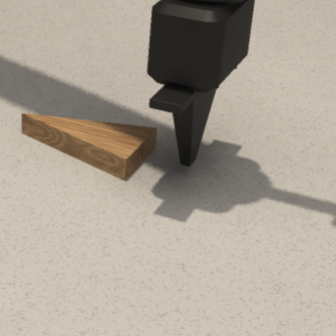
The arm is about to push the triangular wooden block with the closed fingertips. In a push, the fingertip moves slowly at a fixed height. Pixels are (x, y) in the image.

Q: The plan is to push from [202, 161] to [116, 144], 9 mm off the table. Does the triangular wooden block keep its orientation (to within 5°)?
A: Yes
